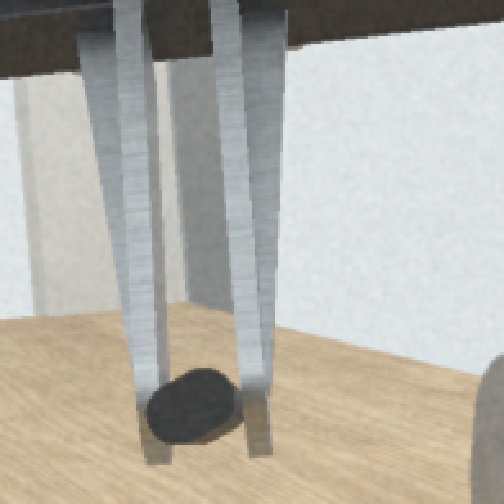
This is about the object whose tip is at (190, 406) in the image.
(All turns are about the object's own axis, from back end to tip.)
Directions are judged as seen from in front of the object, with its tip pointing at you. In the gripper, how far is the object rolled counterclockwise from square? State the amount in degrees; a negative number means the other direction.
24

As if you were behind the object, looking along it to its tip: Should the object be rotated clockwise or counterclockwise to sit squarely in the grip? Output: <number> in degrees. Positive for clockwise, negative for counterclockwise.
-24

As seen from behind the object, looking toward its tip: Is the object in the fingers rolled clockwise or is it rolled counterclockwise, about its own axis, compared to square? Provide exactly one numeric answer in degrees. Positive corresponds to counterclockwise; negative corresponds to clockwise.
-24
